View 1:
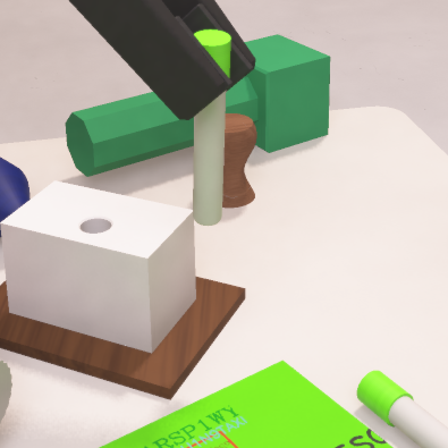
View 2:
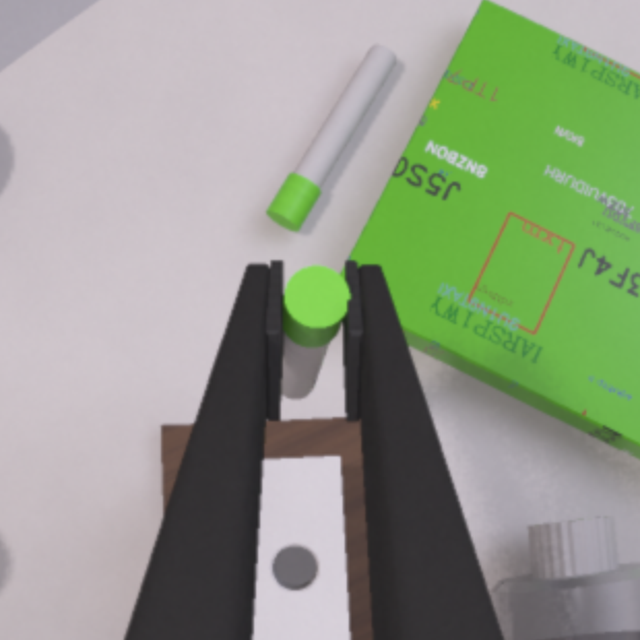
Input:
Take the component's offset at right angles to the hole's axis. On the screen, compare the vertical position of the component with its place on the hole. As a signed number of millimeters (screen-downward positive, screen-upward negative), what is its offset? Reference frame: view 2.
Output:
-37.7 mm
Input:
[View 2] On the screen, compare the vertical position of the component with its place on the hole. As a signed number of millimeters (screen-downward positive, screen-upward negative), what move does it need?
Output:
+37.7 mm
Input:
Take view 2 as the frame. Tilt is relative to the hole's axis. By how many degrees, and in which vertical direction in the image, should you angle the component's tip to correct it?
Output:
5° up
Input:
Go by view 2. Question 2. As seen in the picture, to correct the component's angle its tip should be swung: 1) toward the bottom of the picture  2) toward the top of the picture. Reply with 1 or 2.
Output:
2
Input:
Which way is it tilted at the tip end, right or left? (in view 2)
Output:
left
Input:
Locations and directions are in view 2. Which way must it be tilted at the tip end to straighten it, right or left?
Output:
right
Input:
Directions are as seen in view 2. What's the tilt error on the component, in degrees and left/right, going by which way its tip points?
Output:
4° left
